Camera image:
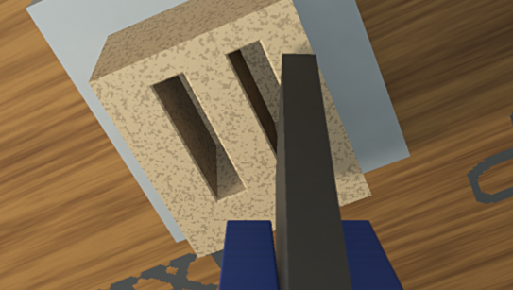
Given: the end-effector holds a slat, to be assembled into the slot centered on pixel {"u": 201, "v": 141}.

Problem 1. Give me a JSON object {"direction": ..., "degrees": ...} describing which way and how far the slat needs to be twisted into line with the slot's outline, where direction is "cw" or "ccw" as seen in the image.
{"direction": "ccw", "degrees": 24}
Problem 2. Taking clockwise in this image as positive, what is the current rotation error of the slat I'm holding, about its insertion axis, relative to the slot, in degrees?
+24°
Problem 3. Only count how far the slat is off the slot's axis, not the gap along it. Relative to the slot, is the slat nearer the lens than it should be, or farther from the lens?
Nearer
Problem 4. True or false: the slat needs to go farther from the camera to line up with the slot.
True
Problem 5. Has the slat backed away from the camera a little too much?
No
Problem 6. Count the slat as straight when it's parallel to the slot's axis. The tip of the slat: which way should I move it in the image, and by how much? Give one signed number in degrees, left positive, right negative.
7°
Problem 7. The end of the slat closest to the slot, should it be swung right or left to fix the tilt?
It should be swung left.
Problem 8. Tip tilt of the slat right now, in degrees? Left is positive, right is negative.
-7°
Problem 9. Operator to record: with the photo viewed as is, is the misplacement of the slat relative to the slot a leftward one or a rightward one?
Rightward
